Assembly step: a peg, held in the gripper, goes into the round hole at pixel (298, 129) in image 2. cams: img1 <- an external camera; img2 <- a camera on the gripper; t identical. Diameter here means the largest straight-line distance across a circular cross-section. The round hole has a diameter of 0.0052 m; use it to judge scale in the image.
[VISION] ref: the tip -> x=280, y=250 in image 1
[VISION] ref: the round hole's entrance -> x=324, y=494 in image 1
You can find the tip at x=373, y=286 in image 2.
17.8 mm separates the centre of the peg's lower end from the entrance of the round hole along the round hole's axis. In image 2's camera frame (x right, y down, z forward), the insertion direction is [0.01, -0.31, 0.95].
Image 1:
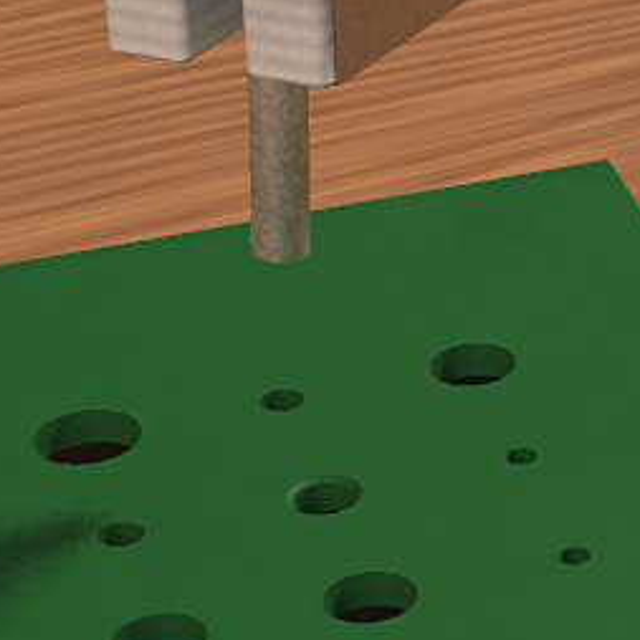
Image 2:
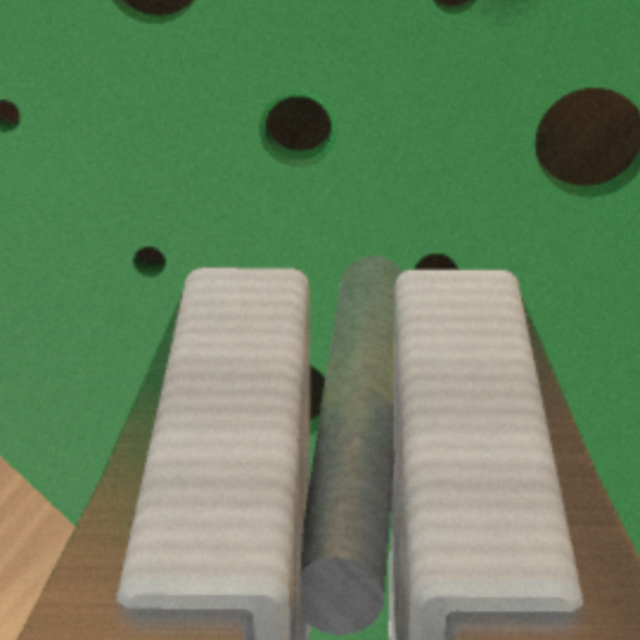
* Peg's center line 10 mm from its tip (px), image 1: x=279, y=134
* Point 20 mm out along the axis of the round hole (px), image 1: x=299, y=274
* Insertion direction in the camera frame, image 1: [0.01, 0.86, 0.52]
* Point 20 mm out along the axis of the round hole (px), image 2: x=289, y=206
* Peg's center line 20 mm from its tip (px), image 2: x=357, y=426
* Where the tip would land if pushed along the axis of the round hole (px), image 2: x=371, y=209
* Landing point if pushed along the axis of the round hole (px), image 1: x=303, y=442

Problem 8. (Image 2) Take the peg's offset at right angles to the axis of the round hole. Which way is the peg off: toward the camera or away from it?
Away from the camera, 6.3 mm.

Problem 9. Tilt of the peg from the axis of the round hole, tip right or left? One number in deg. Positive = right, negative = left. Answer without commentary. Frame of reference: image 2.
3

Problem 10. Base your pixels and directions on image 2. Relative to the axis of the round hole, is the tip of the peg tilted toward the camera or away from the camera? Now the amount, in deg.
5° toward

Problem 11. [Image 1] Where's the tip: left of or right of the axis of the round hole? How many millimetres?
1.2 mm left

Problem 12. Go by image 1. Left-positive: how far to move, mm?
-1.2 mm
